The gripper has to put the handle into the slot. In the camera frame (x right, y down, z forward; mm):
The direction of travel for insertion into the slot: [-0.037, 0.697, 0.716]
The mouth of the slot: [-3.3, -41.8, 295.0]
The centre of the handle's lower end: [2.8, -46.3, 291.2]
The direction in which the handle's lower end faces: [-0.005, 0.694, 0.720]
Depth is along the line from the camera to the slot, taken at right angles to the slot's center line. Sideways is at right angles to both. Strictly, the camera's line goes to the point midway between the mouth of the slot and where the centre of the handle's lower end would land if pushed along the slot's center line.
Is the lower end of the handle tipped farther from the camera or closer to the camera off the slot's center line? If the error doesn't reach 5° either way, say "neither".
neither
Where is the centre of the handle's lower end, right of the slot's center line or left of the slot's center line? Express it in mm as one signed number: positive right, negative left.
5.8
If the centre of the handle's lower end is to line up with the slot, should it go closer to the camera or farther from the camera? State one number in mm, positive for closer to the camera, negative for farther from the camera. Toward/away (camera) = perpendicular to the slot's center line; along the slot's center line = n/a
0.8
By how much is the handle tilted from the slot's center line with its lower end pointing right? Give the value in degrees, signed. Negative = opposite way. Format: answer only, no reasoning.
2
